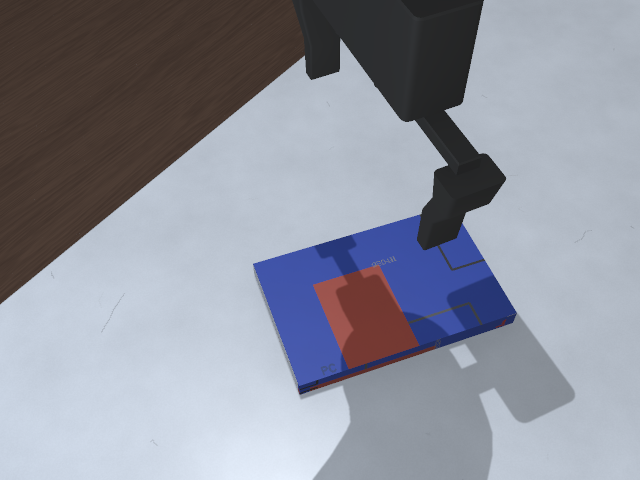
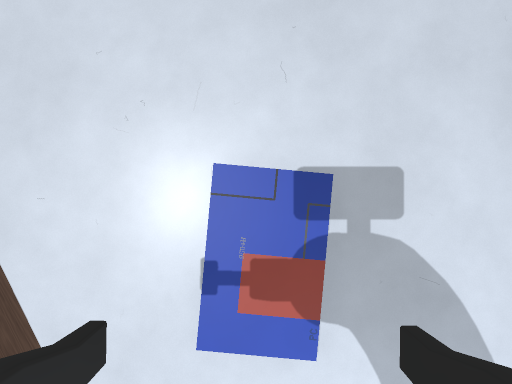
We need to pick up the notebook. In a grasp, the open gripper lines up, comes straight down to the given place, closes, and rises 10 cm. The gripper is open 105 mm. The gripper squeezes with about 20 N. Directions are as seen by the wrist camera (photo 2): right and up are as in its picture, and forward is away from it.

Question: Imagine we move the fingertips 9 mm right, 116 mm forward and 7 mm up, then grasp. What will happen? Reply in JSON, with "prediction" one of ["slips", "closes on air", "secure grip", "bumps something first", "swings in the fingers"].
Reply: {"prediction": "secure grip"}

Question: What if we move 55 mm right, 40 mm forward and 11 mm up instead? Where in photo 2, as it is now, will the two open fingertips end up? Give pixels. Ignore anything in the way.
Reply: [259, 283] and [481, 286]

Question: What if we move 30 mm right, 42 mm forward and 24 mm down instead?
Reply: [206, 355] and [426, 358]

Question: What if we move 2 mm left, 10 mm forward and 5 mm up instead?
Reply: [112, 319] and [384, 323]

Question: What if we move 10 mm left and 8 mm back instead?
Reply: [66, 353] and [379, 357]

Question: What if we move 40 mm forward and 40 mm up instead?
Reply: [143, 221] and [364, 224]

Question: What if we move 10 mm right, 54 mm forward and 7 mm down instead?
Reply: [172, 310] and [376, 313]
